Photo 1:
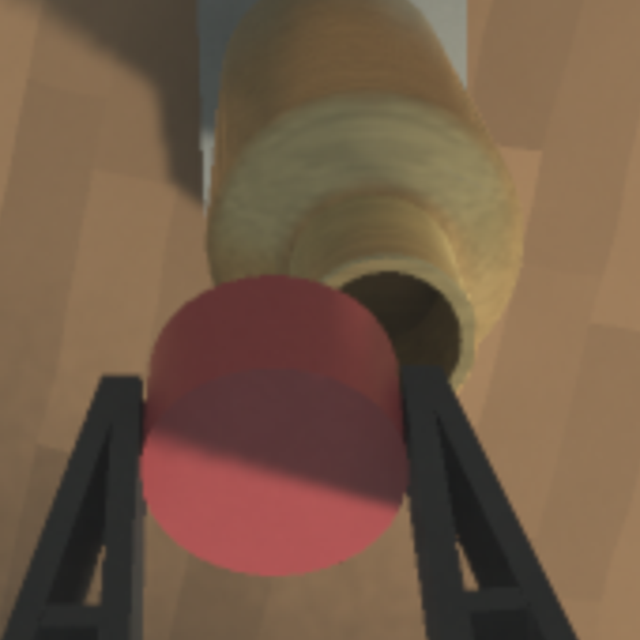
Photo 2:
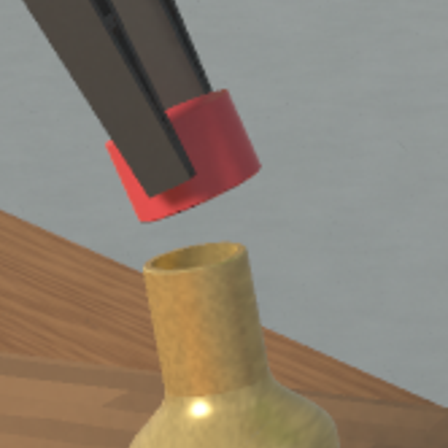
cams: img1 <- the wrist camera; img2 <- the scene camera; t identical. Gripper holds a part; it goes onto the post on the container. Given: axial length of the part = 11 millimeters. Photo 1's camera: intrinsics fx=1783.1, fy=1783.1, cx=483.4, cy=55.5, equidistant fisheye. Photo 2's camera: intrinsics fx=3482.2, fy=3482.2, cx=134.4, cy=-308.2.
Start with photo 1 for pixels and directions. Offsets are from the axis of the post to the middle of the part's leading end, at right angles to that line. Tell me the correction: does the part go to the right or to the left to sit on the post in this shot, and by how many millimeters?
To the right, 8 millimeters

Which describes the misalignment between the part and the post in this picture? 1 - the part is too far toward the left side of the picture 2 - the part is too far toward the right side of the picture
1

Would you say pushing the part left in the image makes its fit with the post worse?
Yes

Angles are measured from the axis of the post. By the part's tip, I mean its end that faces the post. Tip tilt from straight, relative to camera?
14° toward the camera.

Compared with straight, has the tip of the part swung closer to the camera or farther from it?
closer

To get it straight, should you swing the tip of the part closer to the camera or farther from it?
farther

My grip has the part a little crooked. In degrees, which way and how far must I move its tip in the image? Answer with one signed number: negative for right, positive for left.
2°

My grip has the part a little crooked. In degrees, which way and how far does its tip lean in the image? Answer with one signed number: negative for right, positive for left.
-2°
